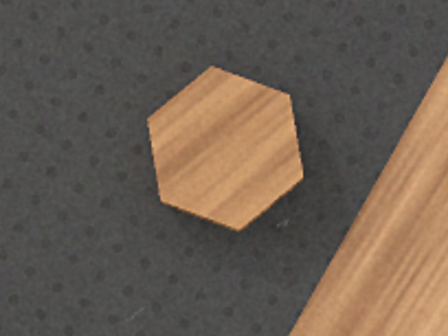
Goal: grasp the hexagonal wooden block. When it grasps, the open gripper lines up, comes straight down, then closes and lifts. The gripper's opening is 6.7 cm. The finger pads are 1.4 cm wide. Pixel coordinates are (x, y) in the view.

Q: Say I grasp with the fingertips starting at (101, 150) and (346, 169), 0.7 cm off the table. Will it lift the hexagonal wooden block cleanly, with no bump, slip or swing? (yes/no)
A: yes
